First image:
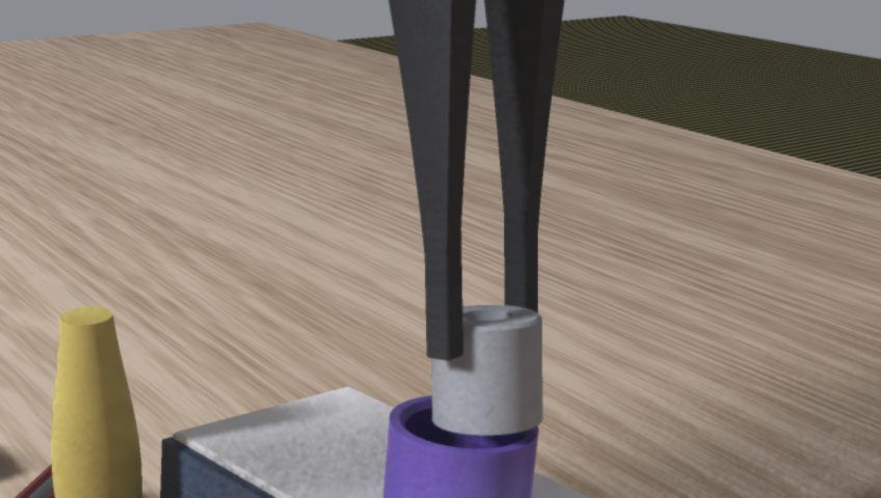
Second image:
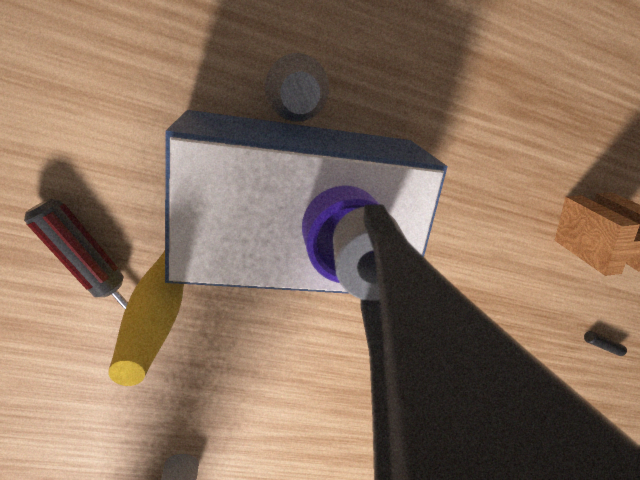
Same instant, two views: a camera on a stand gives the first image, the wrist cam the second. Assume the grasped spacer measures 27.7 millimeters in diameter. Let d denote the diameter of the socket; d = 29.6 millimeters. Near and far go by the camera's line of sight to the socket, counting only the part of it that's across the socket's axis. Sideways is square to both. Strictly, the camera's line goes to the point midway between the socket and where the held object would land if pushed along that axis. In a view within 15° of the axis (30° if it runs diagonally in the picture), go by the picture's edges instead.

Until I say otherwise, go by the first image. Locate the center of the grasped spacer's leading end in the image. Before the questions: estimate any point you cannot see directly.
(487, 418)
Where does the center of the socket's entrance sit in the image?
(464, 422)
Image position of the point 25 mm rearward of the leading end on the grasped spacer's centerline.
(486, 321)
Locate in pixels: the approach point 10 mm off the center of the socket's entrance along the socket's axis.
(467, 385)
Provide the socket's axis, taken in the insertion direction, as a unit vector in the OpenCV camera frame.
[-0.08, 0.97, 0.25]
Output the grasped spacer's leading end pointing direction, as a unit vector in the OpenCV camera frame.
[0.02, 0.99, 0.15]
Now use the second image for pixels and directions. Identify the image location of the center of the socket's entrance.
(352, 243)
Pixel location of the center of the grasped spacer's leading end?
(366, 239)
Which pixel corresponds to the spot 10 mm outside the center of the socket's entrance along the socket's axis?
(358, 253)
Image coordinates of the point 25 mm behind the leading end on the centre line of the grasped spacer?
(375, 265)
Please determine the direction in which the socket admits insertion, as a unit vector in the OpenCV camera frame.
[-0.14, -0.38, 0.92]
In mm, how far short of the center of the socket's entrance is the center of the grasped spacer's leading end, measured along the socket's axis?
2.1 mm
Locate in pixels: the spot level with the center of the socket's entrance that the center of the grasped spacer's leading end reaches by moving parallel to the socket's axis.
(365, 237)
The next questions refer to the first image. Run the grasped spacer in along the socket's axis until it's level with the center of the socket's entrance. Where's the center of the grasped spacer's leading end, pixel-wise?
(486, 426)
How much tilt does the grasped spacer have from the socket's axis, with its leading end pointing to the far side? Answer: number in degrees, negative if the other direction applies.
-5
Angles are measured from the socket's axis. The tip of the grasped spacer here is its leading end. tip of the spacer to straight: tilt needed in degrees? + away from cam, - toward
+5°
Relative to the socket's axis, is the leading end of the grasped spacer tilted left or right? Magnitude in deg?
Right, 6°
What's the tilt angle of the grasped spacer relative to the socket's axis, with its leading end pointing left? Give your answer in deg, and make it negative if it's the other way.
-6
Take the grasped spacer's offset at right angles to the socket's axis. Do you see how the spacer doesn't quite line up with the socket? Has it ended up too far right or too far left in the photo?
It's ended up too far right.
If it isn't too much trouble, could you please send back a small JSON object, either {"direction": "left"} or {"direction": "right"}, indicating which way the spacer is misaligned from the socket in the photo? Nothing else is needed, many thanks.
{"direction": "right"}
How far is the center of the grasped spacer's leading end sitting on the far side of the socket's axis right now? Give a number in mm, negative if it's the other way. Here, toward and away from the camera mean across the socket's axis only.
-1.0
